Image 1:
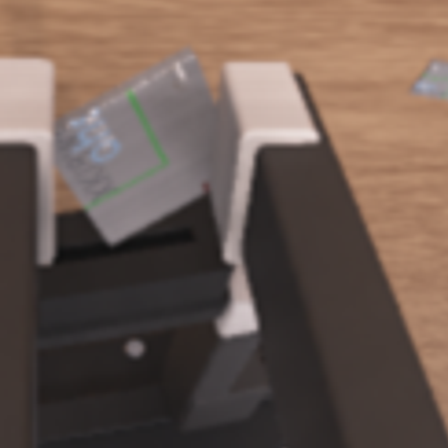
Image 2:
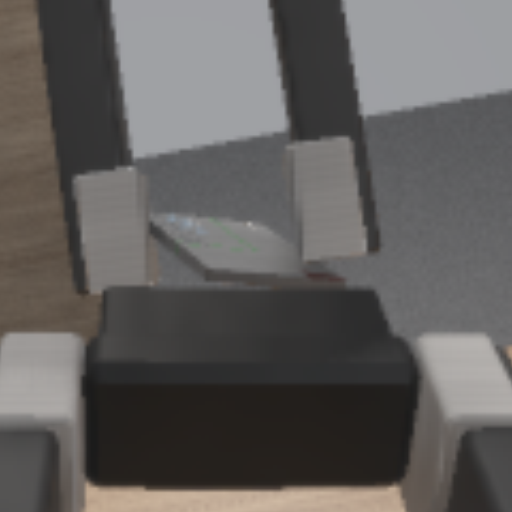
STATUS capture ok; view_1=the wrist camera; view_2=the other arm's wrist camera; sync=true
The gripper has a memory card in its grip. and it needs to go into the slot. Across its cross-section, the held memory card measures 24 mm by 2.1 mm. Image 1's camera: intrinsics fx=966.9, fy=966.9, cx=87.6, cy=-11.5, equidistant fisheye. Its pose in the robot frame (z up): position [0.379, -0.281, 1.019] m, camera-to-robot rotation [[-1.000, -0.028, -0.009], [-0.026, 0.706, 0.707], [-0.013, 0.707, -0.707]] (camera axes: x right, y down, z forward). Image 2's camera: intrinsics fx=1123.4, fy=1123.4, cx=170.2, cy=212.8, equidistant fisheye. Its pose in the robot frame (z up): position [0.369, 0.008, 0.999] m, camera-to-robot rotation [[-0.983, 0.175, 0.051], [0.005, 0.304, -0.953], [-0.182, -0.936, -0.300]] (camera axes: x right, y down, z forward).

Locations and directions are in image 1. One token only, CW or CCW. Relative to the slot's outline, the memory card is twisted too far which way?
CCW
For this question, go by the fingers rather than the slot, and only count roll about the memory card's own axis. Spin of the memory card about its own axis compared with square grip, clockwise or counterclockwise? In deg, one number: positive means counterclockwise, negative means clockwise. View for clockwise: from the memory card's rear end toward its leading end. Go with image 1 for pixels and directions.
22
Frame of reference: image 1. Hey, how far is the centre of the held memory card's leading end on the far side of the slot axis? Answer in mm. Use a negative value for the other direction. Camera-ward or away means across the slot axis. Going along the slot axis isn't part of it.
1.7
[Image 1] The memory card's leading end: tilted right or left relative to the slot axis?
right
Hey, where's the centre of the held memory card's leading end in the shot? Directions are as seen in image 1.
(174, 204)
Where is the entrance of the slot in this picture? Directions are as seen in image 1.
(123, 244)
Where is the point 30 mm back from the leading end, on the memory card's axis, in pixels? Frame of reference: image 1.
(118, 101)
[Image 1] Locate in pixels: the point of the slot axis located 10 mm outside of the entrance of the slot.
(127, 219)
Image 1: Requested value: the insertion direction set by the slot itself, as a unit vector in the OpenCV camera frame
[-0.03, 0.63, 0.77]
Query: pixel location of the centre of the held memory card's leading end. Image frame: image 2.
(278, 281)
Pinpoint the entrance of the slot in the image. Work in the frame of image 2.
(238, 338)
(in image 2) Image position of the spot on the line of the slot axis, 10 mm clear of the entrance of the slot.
(234, 304)
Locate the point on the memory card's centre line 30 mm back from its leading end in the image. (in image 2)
(203, 225)
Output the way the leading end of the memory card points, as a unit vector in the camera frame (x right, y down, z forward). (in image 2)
[0.35, 0.27, -0.90]
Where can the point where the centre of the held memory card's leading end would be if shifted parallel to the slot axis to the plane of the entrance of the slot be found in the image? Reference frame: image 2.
(289, 331)
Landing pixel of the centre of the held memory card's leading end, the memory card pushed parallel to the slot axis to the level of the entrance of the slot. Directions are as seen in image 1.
(164, 243)
